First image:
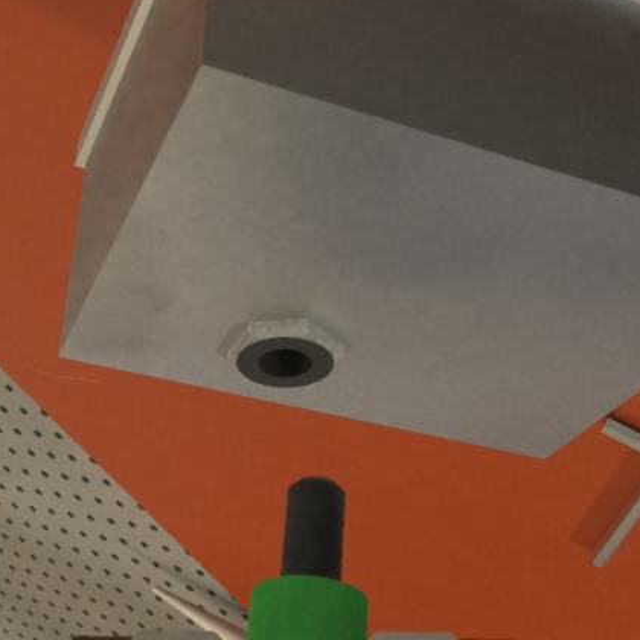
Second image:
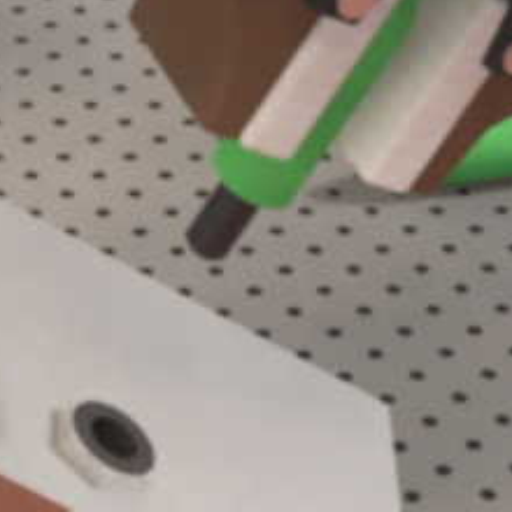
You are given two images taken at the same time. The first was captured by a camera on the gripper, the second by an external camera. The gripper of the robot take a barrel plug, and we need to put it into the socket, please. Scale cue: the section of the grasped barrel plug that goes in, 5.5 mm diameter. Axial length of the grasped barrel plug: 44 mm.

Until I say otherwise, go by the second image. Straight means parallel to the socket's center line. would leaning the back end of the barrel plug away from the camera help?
yes
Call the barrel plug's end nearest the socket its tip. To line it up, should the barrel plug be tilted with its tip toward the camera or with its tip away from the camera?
Tilt it 2.3° with its tip toward the camera.
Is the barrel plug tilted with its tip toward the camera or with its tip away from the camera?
It's tilted 2.3° with its tip away from the camera.
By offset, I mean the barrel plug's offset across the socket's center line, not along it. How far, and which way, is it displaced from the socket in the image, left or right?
5.7 mm left
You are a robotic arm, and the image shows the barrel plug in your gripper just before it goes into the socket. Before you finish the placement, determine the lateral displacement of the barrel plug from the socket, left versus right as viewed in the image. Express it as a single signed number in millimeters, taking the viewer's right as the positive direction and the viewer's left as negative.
-5.7 mm
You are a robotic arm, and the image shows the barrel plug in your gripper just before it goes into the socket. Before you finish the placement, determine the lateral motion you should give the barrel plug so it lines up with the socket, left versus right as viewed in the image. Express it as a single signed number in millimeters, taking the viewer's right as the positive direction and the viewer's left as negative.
+5.7 mm
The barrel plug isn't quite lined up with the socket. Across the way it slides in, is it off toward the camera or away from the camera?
away
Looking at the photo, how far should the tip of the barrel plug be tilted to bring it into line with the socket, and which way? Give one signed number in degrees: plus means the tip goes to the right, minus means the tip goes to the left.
-3.8°
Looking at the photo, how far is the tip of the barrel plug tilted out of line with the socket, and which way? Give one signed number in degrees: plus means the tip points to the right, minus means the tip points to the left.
3.8°
